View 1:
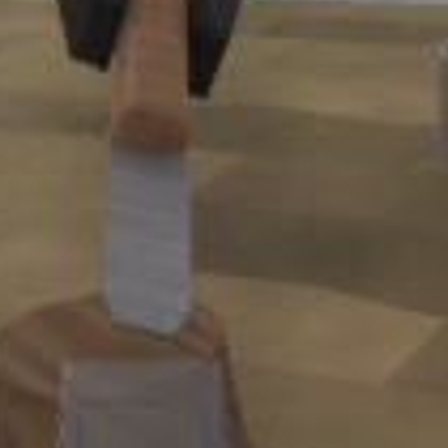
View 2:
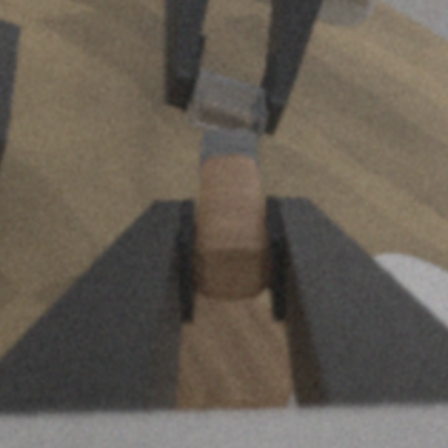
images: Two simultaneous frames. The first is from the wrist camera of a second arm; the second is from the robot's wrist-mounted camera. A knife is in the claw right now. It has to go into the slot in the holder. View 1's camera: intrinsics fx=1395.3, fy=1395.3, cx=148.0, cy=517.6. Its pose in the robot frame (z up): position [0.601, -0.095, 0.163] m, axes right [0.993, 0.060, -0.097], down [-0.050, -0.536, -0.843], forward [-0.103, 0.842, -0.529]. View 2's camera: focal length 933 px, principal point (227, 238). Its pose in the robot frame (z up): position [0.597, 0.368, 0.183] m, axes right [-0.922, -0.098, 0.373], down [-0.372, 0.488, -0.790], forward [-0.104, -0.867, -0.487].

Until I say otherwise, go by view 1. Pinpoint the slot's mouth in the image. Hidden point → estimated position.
(142, 387)
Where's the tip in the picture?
(143, 330)
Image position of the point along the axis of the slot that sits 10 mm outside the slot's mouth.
(142, 352)
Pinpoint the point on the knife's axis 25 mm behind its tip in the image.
(145, 242)
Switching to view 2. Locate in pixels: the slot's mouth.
(227, 123)
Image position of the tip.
(228, 130)
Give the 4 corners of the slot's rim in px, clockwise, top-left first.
(201, 108), (257, 124), (252, 138), (197, 122)
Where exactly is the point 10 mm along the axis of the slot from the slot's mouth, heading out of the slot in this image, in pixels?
(227, 133)
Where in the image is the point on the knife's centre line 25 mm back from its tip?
(228, 149)
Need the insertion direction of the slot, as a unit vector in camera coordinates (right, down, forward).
[0.00, -0.41, 0.91]
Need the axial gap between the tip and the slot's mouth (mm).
13.3
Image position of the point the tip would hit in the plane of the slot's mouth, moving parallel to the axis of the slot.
(228, 117)
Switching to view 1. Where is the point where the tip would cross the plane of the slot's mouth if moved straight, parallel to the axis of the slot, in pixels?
(143, 376)
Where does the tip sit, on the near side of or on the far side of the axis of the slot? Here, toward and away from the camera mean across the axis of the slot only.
Near side
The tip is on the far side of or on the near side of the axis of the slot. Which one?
Near side
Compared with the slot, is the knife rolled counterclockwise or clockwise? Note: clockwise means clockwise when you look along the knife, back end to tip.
Counterclockwise
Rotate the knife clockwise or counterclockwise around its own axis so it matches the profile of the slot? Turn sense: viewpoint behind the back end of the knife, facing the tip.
Clockwise
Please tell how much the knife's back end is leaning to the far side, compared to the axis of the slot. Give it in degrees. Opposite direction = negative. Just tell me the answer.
-5.7
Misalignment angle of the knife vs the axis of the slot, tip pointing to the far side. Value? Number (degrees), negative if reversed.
5.7
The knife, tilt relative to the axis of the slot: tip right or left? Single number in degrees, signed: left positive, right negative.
1.3
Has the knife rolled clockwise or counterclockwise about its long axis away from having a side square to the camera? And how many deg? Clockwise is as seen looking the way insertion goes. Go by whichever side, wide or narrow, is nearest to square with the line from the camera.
16.5 deg counterclockwise
